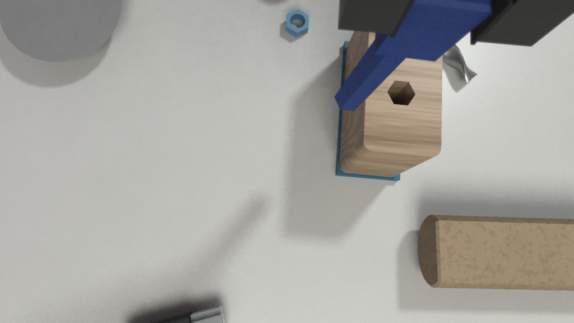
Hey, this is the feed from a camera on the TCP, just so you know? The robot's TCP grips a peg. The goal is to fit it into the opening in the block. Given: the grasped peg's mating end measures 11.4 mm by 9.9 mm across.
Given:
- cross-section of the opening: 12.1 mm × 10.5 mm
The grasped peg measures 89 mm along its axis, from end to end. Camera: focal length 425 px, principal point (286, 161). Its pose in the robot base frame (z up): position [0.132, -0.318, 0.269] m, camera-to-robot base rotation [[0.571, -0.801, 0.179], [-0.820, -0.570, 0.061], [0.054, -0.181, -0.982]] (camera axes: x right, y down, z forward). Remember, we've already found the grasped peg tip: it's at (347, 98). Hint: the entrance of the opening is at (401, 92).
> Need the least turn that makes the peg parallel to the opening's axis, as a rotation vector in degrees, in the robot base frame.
[-3, 0, 0]
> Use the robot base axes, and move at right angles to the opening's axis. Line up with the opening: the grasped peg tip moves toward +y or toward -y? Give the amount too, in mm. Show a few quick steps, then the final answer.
Move to the right ≈ 24.2 mm, along [0.57, -0.82, 0.00]
Move toward the bottom of the picture ≈ -5.2 mm, along [-0.82, -0.57, 0.00]
y: 24.2 × -0.82 + -5.2 × -0.57 = -16.9 mm
Answer: 16.9 mm -y
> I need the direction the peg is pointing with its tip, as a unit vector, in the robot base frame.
[0.01, 0.06, -1.00]
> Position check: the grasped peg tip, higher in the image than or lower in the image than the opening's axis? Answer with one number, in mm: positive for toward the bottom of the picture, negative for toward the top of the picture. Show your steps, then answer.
Tip at (347, 98), opening at (401, 92)
Gap along the axis ≈ 6.4 mm
Pushed straight in, it lands at (344, 103)
Its miss has a component of 11.9 px toward the bottom of the picture
Scale that way ≈ 2.28 px/mm
Offset = 11.9 / 2.28 = 5.2 mm
Answer: +5.2
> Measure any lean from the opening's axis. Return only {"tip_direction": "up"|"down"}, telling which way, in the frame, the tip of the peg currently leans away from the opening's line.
{"tip_direction": "up"}
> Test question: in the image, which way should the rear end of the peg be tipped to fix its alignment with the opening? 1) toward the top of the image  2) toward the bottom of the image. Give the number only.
1
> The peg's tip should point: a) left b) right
b
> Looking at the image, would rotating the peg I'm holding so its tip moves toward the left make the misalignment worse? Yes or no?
Yes
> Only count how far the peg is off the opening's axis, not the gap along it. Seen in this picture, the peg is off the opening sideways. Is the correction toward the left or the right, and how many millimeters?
Toward the right, 24.2 mm
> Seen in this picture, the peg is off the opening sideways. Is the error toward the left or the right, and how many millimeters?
Toward the left, 24.2 mm
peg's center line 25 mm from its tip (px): (365, 77)
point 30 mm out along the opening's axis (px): (428, 64)
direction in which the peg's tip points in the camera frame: [-0.10, 0.14, 0.98]
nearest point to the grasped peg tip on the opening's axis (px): (406, 87)
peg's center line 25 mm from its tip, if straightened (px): (361, 75)
